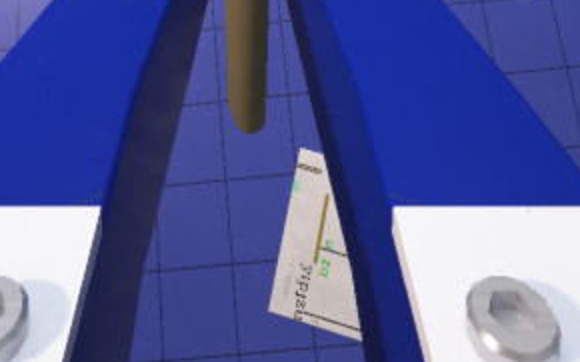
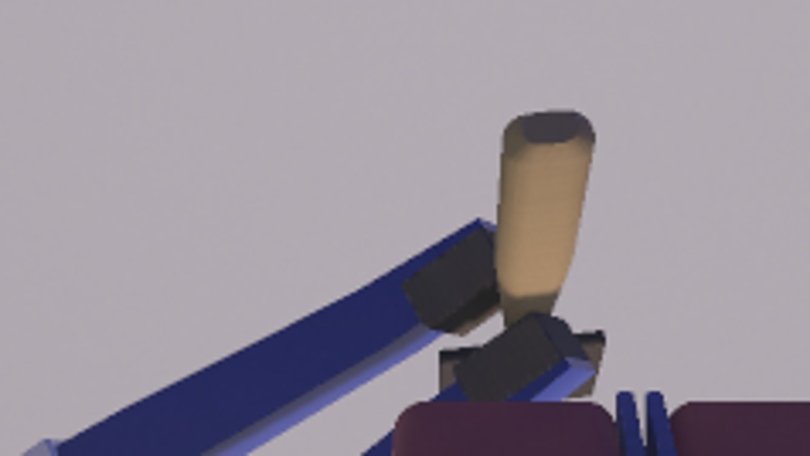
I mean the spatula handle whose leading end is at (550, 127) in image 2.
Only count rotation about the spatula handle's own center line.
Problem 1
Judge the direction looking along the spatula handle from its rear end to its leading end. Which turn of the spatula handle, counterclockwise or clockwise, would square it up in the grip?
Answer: clockwise
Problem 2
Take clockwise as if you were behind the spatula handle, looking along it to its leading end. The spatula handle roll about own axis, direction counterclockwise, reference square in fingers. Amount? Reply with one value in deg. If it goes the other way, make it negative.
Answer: 23
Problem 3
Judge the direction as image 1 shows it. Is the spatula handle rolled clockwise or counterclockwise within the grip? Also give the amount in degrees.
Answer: counterclockwise, 23°
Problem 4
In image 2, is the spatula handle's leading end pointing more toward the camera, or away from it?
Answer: toward
